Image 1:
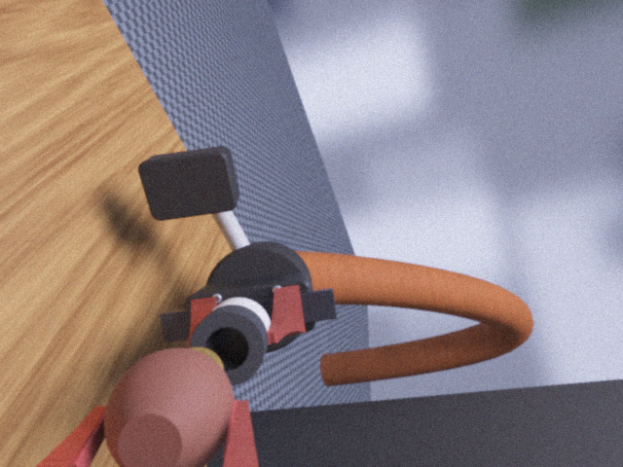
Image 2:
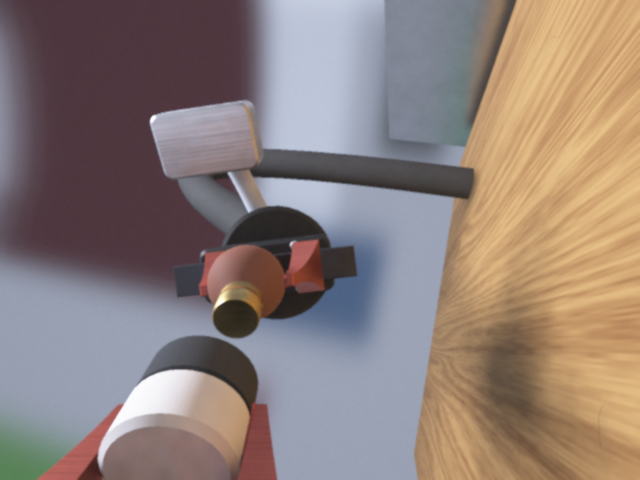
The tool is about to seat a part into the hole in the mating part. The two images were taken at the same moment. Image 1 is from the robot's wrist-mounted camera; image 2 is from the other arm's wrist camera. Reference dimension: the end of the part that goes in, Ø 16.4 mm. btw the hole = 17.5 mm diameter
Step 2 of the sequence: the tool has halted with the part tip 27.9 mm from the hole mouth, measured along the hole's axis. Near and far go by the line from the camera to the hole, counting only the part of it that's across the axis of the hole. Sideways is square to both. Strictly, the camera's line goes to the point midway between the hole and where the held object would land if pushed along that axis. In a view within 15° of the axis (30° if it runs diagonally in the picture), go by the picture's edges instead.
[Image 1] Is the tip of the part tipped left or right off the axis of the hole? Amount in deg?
left, 1°

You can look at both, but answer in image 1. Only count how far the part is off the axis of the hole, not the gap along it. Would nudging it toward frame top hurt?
Yes

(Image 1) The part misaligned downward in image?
No
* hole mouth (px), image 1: [227, 348]
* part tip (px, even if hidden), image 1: [198, 371]
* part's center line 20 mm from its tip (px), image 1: [180, 399]
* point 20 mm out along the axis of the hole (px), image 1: [215, 367]
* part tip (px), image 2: [235, 319]
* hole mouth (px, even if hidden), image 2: [204, 380]
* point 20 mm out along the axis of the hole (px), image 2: [221, 338]
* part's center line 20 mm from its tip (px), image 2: [244, 291]
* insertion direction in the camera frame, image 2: [0.00, 0.36, -0.93]
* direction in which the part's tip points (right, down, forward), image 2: [0.03, 0.36, -0.93]
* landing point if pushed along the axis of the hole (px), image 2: [215, 373]
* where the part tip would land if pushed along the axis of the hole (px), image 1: [218, 344]
